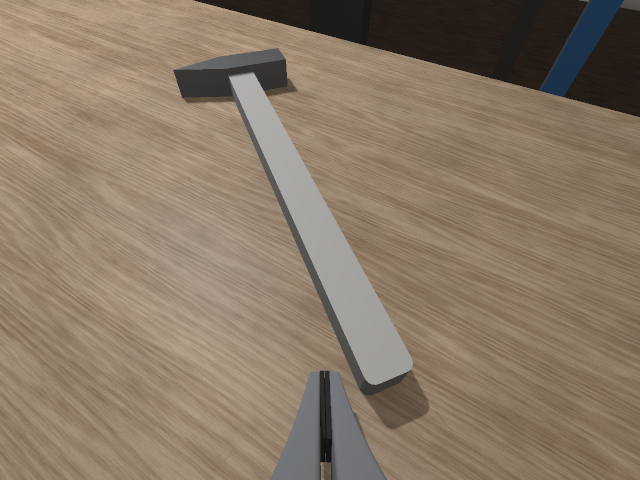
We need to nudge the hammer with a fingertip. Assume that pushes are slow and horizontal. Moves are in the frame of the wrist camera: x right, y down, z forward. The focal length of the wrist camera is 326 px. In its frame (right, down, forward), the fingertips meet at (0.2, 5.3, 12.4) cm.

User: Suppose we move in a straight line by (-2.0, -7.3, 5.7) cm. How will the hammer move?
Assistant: It slides along with almost no turn.
